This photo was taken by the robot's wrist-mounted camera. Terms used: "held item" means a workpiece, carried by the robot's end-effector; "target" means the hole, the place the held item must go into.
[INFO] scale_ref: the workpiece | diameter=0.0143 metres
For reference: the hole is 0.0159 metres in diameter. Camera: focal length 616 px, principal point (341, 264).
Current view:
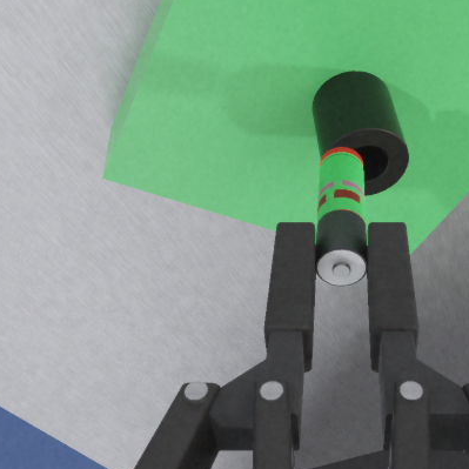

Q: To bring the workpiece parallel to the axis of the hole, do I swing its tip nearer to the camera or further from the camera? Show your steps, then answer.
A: Tip at (341, 165)
50 mm back along its center line: (341, 268)
If it were straight, that would be at (365, 283)
The difference has a component of 17.4 px nearer to the camera
At about 2.3 px/mm, that's 17.4 / 2.3 = 7.6 mm
Its back end leans asin(7.6 / 50) = 9° that way, so its tip points further from the camera
=> Nearer
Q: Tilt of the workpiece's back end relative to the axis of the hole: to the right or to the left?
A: Left
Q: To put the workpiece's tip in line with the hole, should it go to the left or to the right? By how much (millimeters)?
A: 8.2 mm right
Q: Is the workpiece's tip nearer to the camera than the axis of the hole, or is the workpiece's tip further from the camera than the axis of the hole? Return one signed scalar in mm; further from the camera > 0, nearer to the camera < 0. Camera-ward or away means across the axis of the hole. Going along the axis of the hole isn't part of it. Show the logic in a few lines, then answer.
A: Tip at (341, 165), hole at (366, 164)
Gap along the axis ≈ 9.0 mm
Pushed straight in, it lands at (337, 148)
Its miss has a component of 22.8 px nearer to the camera
Scale that way ≈ 2.24 px/mm
Offset = 22.8 / 2.24 = 10.2 mm
=> -10.2
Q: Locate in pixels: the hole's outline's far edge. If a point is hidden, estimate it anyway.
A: (369, 181)
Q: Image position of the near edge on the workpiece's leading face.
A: (337, 146)
